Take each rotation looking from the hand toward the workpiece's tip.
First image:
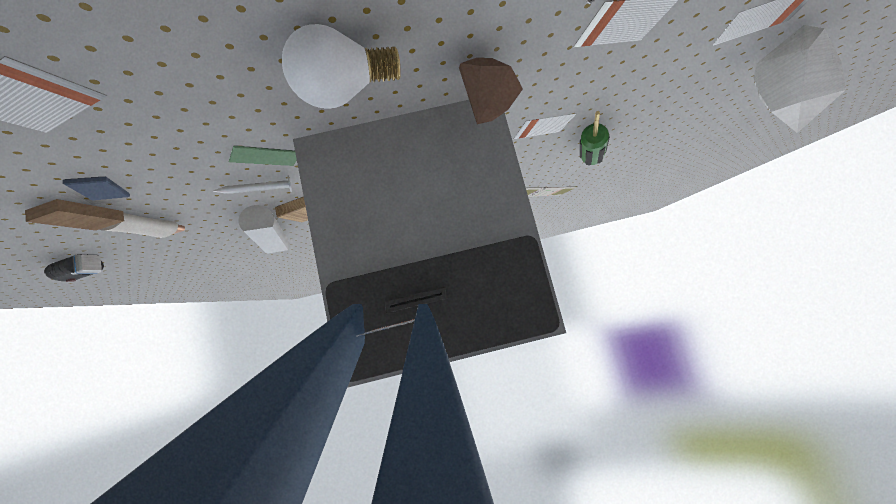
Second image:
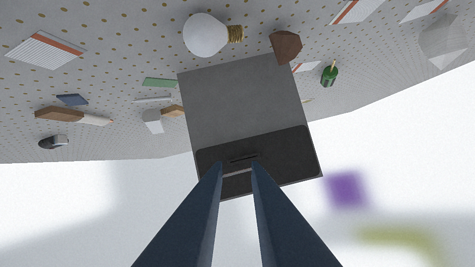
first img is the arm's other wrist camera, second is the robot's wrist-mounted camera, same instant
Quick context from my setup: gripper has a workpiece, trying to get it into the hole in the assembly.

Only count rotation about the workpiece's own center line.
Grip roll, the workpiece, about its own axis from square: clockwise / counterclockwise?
counterclockwise
